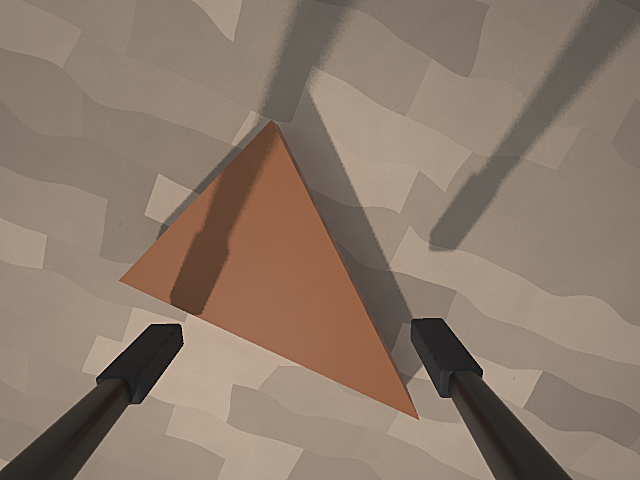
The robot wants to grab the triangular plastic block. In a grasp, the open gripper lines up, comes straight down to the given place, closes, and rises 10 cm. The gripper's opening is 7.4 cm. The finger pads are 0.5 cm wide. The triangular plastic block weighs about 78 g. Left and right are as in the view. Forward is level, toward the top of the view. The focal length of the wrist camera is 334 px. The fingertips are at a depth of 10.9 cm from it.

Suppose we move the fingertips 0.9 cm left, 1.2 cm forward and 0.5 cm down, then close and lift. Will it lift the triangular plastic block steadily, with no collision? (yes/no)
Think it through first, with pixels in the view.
Open fingertips: [157, 294] and [379, 289]
Their height above the table: 2.4 cm
Way in: clear.
Between the pads: nothing. They close 0.4 cm short of it.
Answer: no
